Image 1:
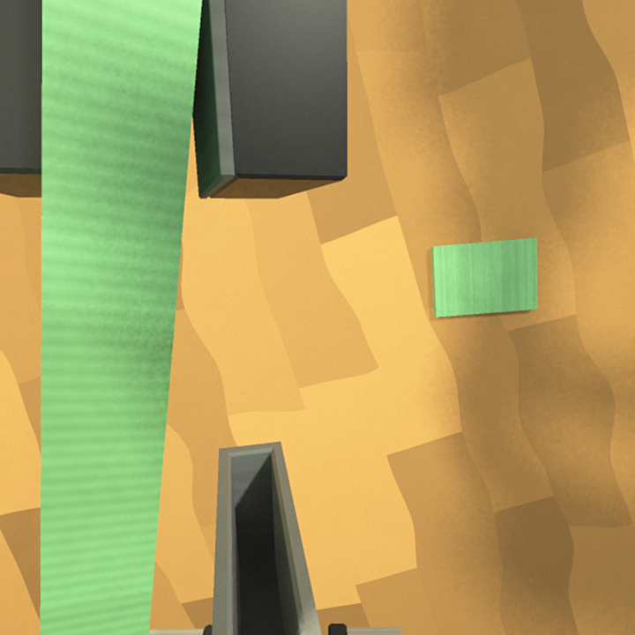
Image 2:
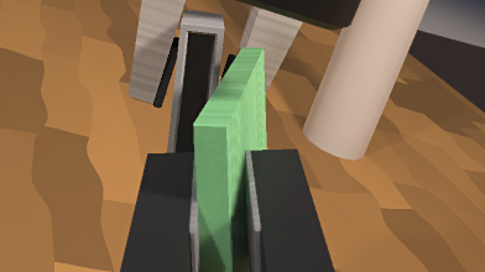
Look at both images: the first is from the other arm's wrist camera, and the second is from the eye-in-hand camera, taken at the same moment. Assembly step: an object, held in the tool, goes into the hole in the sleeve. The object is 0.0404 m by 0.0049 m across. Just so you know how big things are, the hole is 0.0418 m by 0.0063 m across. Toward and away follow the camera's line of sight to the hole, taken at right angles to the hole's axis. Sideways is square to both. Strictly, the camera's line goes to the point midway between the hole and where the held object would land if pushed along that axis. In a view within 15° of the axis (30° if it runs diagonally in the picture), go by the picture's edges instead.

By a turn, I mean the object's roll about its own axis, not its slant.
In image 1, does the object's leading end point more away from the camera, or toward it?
away
